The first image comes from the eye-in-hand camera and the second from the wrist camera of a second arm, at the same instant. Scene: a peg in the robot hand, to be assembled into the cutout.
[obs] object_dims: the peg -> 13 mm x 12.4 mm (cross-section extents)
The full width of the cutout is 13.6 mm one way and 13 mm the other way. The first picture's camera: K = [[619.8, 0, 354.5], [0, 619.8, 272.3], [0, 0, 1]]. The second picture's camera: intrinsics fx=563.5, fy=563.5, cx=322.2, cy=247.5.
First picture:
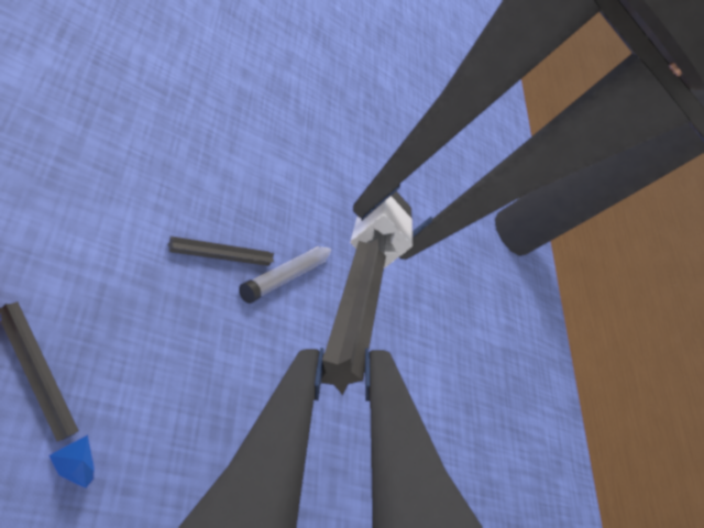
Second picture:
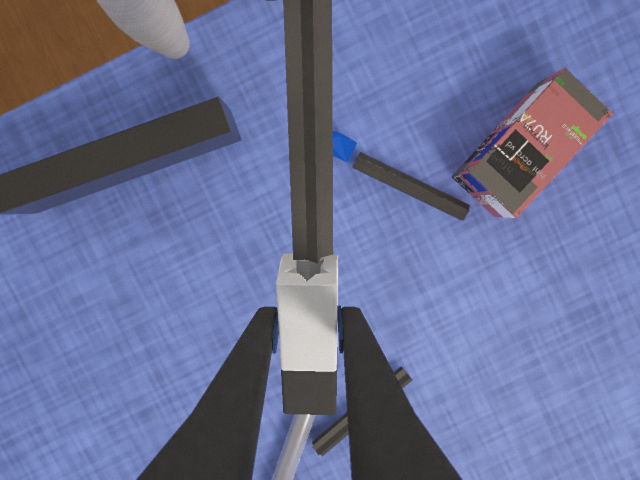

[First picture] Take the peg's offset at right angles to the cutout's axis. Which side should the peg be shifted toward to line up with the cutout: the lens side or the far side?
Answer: the lens side
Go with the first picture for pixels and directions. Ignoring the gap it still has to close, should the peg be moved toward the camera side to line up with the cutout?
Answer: Yes
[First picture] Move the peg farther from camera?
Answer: No
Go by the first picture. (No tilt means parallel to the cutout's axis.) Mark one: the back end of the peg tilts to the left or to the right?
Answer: left
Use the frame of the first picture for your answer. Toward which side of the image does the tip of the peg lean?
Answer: Right
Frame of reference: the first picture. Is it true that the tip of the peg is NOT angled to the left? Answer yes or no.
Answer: yes
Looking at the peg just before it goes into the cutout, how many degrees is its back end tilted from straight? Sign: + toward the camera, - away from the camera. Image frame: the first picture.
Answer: -3°
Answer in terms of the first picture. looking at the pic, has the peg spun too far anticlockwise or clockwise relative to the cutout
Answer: anticlockwise
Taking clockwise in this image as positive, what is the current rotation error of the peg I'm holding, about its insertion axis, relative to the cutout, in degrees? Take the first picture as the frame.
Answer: -19°
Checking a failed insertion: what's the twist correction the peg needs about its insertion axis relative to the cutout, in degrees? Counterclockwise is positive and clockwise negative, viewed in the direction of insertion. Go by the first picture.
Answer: -19°
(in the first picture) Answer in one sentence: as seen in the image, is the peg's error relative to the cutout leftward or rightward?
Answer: Its error is leftward.
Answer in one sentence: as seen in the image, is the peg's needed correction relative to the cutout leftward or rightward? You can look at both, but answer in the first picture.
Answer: Its needed correction is rightward.
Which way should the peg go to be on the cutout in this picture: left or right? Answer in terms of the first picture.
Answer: right
